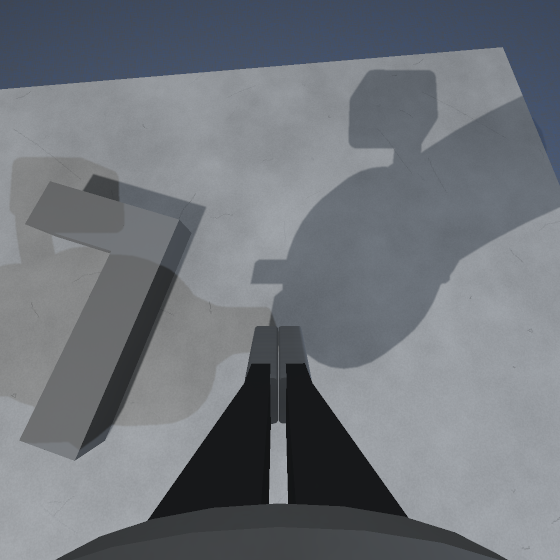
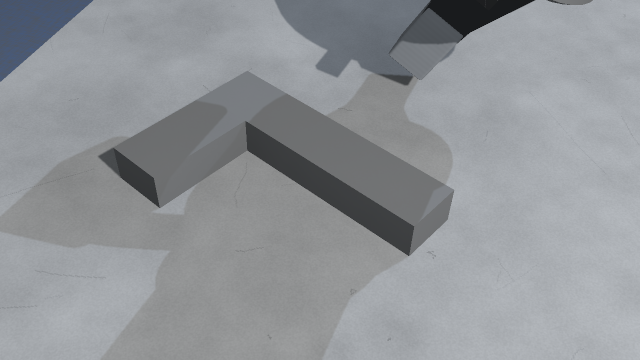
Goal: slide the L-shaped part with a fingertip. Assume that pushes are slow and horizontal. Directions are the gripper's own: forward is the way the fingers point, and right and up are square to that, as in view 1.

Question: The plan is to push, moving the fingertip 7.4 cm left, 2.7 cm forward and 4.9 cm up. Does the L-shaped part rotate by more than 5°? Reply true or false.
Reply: true

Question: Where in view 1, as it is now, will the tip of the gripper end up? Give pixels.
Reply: (135, 232)

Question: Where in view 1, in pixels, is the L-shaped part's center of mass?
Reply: (111, 288)
